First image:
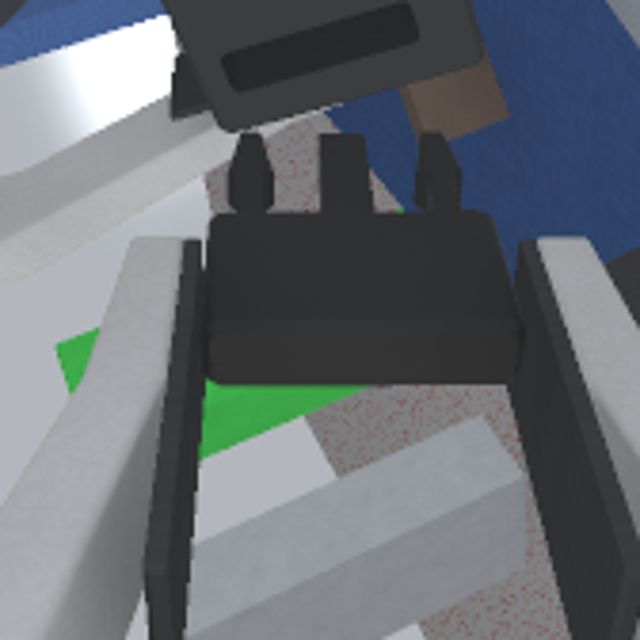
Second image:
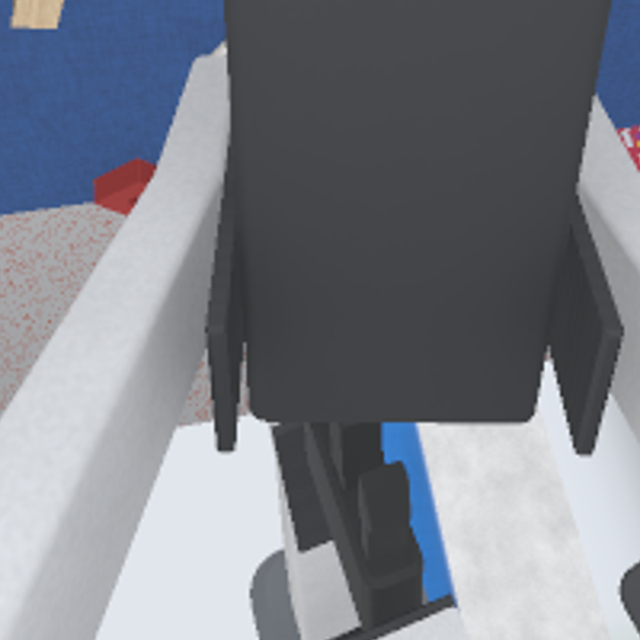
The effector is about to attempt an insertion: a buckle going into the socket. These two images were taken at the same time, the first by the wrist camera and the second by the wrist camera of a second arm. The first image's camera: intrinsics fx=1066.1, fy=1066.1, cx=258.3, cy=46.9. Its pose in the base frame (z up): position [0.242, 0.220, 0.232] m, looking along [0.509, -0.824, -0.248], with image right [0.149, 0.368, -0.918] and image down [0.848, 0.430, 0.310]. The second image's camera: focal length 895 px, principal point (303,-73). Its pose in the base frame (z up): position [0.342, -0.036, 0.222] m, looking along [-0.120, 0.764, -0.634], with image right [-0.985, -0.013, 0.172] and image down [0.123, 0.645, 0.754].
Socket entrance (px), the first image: (319,48)
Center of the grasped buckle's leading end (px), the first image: (340,152)
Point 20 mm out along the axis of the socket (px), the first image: (328,127)
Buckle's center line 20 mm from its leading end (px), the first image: (351,255)
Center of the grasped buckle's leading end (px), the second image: (354,402)
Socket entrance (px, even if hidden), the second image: (346,282)
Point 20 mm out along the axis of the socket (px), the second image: (344,377)
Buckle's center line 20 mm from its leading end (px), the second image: (358,479)
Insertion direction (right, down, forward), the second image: [-0.01, -0.88, -0.48]
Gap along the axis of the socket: 28.1 mm
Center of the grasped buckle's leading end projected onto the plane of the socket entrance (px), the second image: (358,273)
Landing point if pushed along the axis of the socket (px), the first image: (325,37)
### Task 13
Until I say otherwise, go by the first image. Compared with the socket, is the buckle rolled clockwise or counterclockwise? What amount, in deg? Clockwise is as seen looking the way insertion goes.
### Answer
18 degrees clockwise
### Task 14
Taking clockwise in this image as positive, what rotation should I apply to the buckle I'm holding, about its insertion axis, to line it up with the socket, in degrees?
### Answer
-18°
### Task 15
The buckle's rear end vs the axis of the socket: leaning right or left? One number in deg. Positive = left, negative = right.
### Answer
1
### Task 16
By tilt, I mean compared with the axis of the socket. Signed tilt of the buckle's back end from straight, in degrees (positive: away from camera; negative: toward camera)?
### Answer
-3°
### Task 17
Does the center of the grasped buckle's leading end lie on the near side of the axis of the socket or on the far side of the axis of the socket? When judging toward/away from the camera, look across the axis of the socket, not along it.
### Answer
Near side
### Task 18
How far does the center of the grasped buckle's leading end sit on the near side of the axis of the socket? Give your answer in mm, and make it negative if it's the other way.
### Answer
1.9
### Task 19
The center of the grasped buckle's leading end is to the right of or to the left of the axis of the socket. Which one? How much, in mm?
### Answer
1.1 mm right
